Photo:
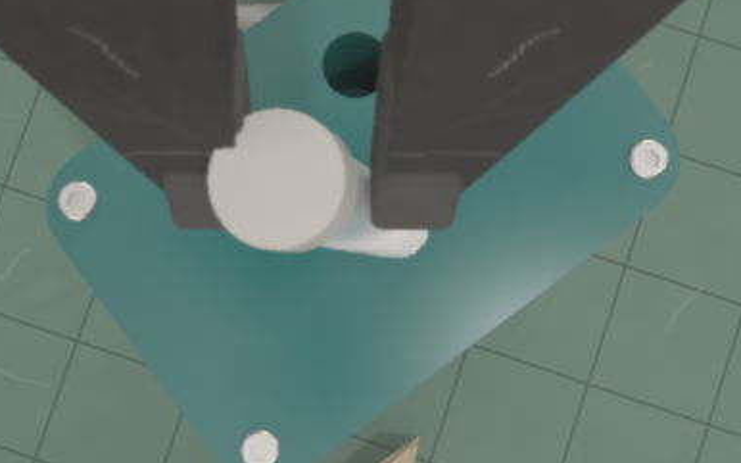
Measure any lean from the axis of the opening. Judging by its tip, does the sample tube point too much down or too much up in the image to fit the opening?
up
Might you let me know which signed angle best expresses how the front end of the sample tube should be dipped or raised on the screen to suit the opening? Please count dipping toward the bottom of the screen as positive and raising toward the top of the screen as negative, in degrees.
+5°
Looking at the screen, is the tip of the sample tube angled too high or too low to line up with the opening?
Too high
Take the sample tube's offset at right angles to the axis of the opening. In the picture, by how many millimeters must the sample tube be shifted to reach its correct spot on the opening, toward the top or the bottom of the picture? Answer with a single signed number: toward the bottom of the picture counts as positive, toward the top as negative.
-22 mm
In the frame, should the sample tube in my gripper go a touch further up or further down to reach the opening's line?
up
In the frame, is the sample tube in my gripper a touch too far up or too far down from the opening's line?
down
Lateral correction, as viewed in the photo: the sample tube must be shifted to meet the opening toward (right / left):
Left
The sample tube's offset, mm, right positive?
5 mm
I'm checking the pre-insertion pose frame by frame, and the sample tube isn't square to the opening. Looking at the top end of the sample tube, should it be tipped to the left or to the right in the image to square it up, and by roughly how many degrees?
To the right, about 11°
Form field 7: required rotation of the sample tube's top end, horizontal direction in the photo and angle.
Right, 11°
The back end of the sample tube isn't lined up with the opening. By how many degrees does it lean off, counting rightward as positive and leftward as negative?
-11°
